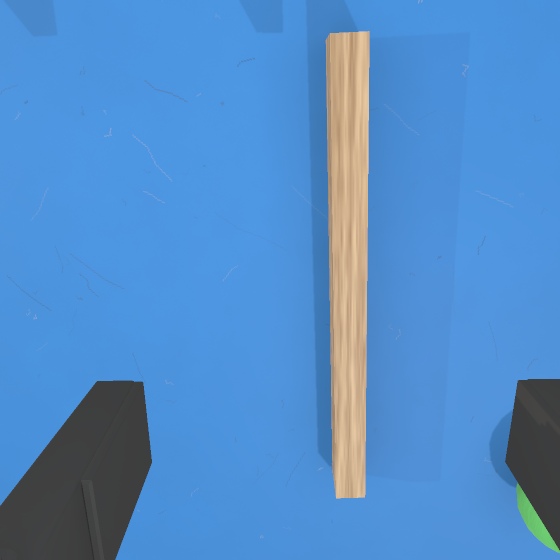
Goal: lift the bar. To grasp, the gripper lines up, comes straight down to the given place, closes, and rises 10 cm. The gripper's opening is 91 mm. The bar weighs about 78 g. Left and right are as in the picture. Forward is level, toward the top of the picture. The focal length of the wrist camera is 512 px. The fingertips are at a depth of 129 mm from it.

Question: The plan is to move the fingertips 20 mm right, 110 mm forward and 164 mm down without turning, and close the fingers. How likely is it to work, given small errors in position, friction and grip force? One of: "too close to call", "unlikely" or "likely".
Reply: likely
